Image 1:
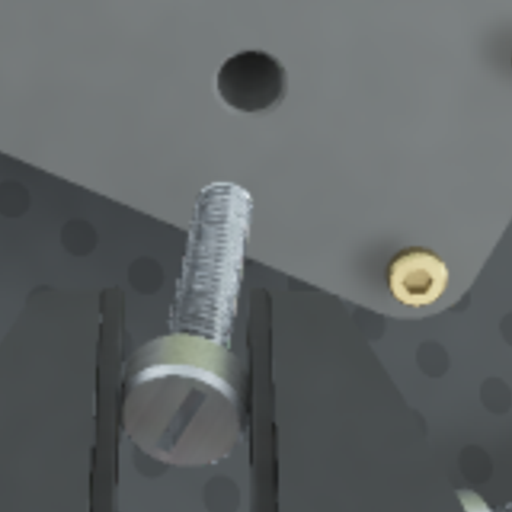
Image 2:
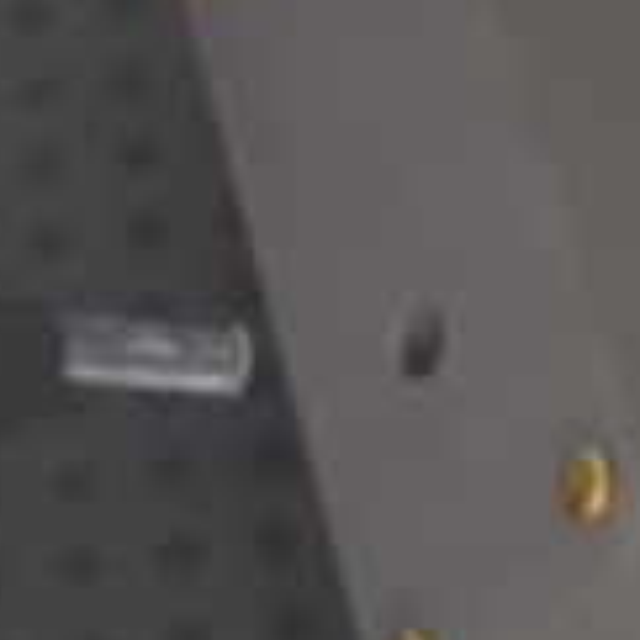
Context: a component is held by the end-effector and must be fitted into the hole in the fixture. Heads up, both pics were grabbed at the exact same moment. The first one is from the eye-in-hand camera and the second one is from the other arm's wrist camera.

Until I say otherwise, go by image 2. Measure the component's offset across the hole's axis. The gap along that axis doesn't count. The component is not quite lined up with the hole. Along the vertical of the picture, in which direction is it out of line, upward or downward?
Downward
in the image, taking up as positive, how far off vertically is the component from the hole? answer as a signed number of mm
-3.9 mm
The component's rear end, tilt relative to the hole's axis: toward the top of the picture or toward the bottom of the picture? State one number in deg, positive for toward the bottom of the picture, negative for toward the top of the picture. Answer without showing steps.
3
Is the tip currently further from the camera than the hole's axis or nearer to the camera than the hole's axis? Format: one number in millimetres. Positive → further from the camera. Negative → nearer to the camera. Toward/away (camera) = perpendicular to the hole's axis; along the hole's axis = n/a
4.6
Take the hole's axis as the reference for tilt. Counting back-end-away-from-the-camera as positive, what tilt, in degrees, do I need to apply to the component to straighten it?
-10 degrees
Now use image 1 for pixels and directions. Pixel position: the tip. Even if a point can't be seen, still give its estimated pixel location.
x=224, y=203
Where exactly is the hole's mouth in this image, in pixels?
x=250, y=83
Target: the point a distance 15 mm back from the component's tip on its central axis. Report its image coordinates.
x=201, y=318
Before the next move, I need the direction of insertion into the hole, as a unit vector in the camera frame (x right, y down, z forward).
[0.00, -0.30, 0.95]
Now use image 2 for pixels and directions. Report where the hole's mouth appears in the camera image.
x=417, y=339
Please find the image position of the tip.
x=238, y=362
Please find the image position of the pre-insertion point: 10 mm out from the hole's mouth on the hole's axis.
x=307, y=321
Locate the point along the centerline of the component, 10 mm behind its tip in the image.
x=111, y=350
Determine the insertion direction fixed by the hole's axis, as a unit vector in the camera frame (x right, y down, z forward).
[0.74, 0.09, 0.66]
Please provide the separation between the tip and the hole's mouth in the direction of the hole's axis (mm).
12.6
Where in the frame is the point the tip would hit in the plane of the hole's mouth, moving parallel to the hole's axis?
x=377, y=384
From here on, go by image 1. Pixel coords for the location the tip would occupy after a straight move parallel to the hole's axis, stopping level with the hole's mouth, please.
x=222, y=137
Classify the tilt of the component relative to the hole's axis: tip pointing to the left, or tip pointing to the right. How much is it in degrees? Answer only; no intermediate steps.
8° right
